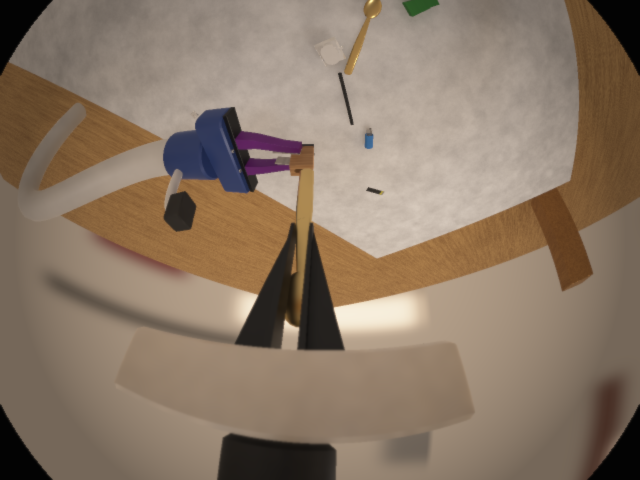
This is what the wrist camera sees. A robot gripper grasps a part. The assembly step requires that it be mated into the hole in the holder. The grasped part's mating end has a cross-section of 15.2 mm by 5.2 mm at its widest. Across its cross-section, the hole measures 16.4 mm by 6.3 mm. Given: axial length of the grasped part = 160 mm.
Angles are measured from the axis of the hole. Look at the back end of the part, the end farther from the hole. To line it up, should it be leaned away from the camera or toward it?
Away

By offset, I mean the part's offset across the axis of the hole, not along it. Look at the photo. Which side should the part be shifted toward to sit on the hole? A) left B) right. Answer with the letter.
A

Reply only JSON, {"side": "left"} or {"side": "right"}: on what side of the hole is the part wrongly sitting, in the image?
{"side": "right"}

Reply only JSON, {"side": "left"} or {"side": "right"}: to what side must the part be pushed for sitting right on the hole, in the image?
{"side": "left"}

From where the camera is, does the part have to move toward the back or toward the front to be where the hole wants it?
back

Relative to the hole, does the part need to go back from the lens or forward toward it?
Back from the lens, 12 mm.

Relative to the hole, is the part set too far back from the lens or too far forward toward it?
Too far forward toward the lens, 12 mm.
